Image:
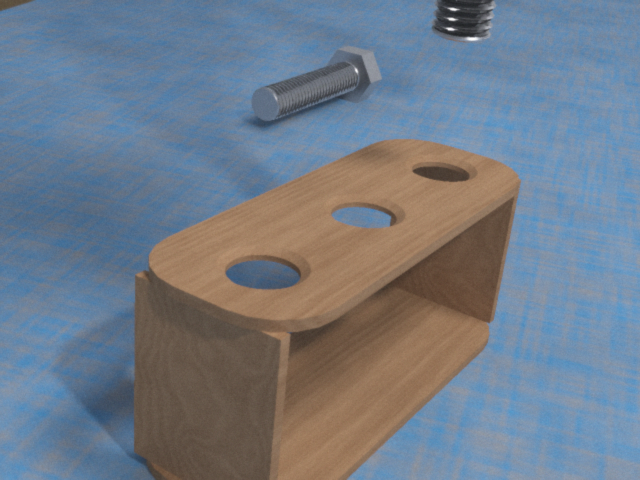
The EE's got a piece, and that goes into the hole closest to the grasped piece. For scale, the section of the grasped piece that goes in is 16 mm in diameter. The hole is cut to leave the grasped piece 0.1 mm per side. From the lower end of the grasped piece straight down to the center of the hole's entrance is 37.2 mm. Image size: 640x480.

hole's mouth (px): (441, 167)
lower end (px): (460, 33)
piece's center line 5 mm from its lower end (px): (463, 15)
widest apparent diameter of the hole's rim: 59 px
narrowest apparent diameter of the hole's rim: 20 px
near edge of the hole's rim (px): (439, 178)
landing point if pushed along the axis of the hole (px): (439, 165)
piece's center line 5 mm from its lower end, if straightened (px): (463, 14)
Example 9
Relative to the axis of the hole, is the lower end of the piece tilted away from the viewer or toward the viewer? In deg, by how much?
3 degrees away
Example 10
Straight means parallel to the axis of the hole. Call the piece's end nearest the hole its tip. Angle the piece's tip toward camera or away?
toward
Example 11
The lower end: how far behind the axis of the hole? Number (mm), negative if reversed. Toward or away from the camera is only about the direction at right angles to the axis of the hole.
1
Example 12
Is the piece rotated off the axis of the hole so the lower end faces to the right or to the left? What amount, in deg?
0 degrees
